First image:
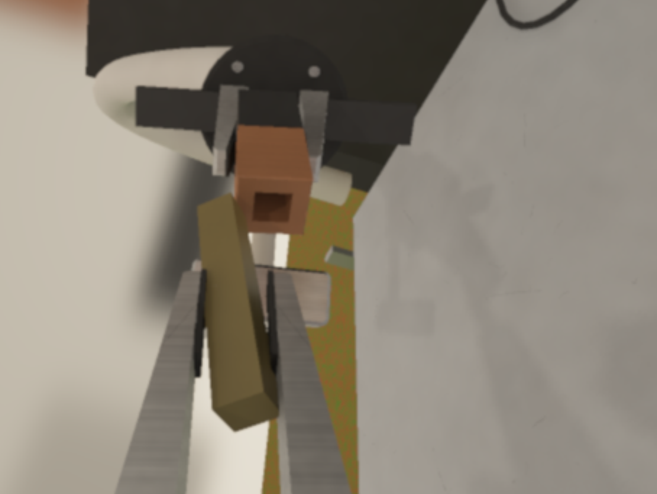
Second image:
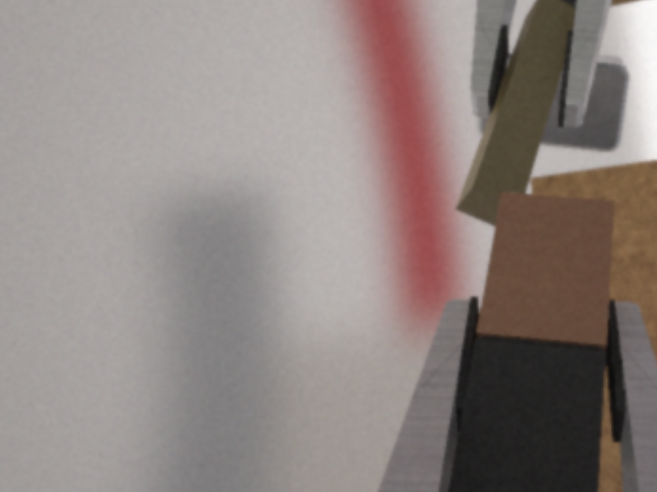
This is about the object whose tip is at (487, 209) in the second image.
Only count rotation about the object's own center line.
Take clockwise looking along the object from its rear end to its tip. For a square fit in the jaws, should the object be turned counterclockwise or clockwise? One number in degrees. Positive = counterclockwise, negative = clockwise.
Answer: -24.3

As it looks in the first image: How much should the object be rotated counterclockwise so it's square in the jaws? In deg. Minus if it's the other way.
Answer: -24.3

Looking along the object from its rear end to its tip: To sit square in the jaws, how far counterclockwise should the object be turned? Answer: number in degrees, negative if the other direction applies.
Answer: -24.3
